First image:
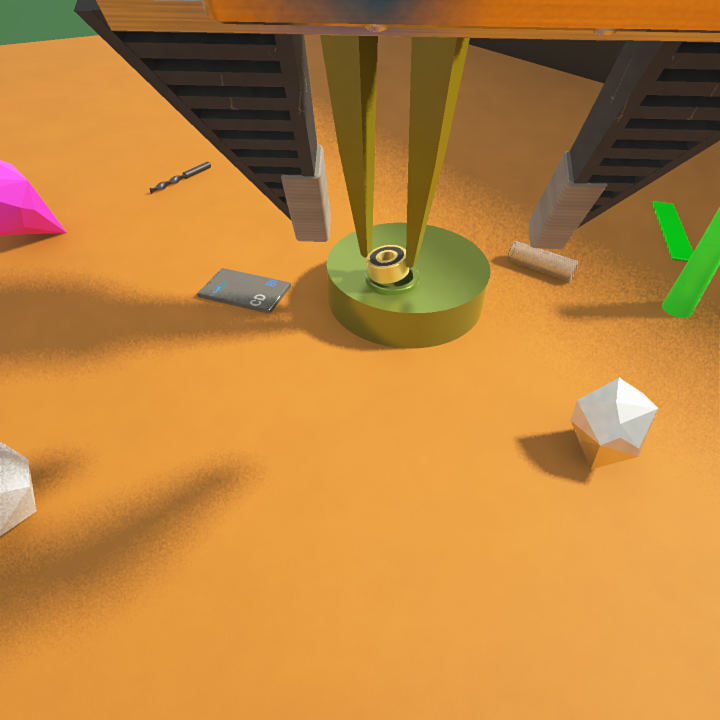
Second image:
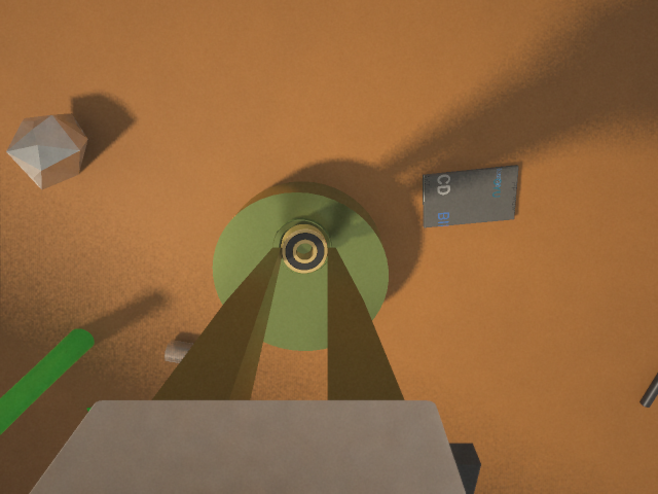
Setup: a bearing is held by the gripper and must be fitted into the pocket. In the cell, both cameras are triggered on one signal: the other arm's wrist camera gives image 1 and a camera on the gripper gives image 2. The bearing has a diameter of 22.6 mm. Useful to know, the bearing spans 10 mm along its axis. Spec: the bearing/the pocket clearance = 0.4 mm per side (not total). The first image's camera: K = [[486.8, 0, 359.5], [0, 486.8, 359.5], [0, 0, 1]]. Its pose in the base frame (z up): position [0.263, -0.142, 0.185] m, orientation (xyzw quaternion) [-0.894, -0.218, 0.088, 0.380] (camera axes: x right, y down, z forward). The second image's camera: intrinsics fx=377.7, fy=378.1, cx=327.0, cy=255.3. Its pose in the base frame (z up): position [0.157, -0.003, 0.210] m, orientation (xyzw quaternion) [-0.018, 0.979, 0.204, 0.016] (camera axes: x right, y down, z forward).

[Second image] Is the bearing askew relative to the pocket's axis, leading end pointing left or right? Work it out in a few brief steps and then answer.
Leading end at [303, 245]
10 mm back along its center line: [305, 251]
If it were straight, that would be at [301, 253]
The difference has a component of 2.9 px right
At about 2.06 px/mm, that's 2.9 / 2.06 = 1.4 mm
Its back end leans asin(1.4 / 10) = 8° that way, so its leading end points left
Final answer: left
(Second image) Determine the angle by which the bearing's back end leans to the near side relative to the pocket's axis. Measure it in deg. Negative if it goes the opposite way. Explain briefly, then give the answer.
Leading end at [303, 245]
10 mm back along its center line: [305, 251]
If it were straight, that would be at [301, 253]
The difference has a component of 2.3 px to the near side
At about 1.88 px/mm, that's 2.3 / 1.88 = 1.2 mm
Its back end leans asin(1.2 / 10) = 7° that way, so its leading end points to the far side
Final answer: +7
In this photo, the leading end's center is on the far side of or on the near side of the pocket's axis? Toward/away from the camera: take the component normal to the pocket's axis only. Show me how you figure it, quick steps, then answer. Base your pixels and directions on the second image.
The second image: leading end at [303, 245], pocket at [302, 247]
The first image: leading end at [389, 271], pocket at [392, 273]
Let g be the gap along the axis, d the offset away from the second image's camera, and s the offset to the right in the second image
s ≈ 0.5 mm
In the second image it looks -1.3 mm out along the axis: 0.39 g + 0.92 d = -1.3
In the first image it looks 1.3 mm out along the axis: 0.83 g + 0.45 d + 0.32 s = 1.3
Solving: g = 2.8 mm, d = -2.6 mm
Final answer: near side
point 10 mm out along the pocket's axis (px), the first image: [393, 258]
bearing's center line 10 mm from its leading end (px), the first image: [386, 256]
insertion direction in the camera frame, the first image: [-0.01, 0.72, 0.70]
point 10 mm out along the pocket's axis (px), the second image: [300, 255]
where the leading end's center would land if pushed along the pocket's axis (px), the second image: [304, 243]
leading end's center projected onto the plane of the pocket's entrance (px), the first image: [388, 275]
